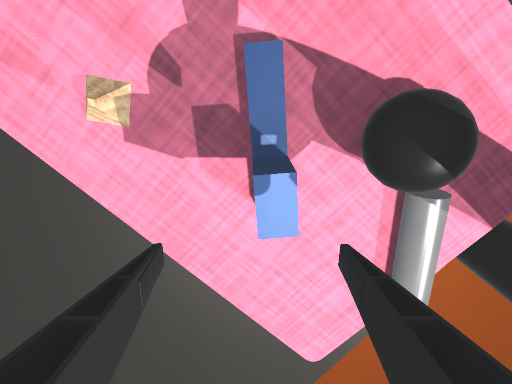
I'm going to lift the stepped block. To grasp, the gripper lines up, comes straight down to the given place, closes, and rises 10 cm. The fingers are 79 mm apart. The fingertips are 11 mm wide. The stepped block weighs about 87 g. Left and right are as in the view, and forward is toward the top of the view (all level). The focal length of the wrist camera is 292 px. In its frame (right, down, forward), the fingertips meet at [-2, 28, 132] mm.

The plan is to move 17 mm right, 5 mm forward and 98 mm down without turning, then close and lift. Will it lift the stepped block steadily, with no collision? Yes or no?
Yes

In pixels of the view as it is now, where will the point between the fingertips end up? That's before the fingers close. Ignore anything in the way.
[274, 181]

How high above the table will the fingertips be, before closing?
22 mm

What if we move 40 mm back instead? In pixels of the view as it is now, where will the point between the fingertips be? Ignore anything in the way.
[252, 326]

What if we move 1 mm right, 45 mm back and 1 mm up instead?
[254, 335]
